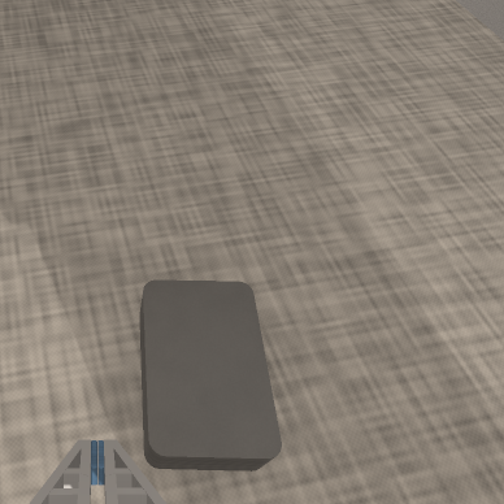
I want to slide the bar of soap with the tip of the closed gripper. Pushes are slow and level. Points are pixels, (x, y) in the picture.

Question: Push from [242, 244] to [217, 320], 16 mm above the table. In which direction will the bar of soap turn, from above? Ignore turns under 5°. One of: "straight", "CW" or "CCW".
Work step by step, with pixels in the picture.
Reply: In the picture, it goes mostly down.
The center of mass is at [201, 369].
The push's line passes through the center of mass.
Pushing down, through the center of mass, slides it with almost no turn.
Answer: straight
